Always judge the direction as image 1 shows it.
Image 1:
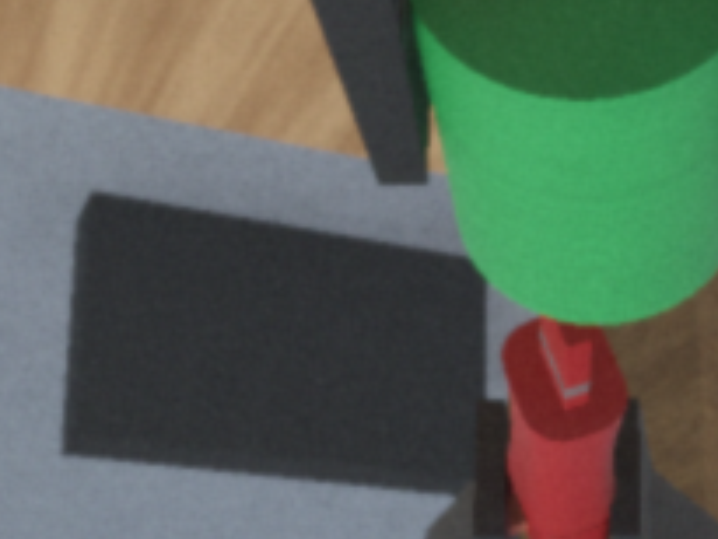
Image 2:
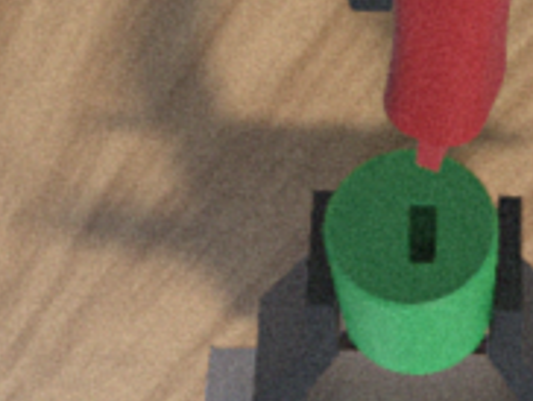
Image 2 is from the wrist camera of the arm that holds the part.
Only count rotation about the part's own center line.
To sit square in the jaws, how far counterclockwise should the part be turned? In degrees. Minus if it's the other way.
-21

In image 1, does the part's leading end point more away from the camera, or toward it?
Toward
